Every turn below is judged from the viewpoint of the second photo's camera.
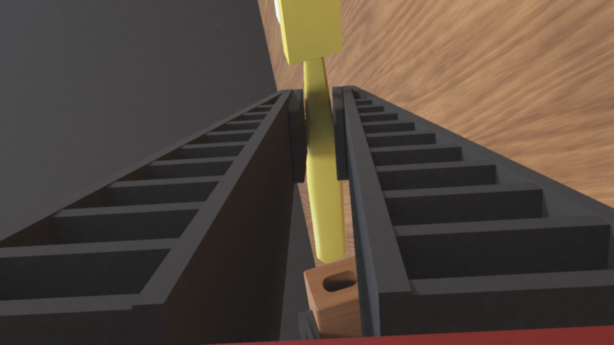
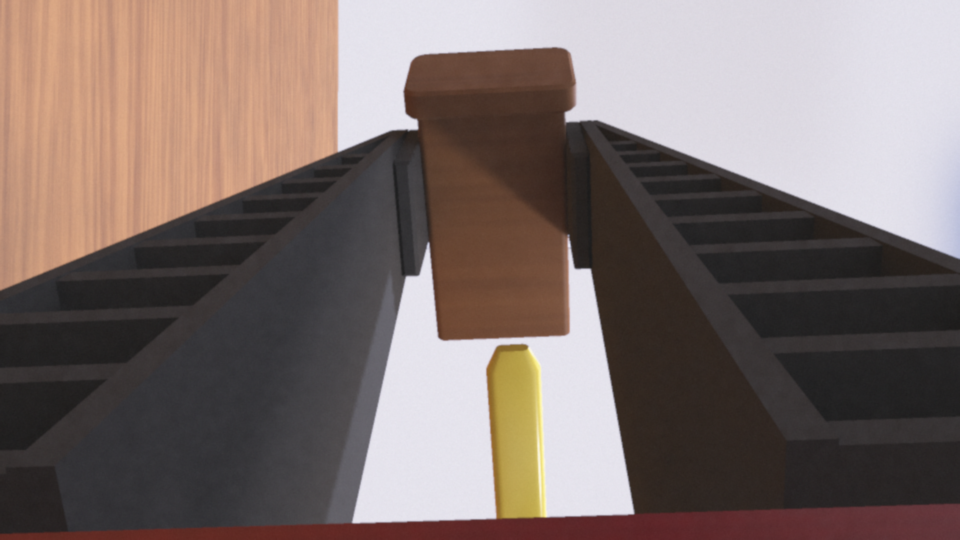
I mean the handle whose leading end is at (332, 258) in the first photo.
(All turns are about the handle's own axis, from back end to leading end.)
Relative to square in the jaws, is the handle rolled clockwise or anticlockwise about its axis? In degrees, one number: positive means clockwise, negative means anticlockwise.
15
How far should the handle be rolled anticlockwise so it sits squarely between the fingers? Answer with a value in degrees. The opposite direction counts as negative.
15
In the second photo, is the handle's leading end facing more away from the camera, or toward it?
toward
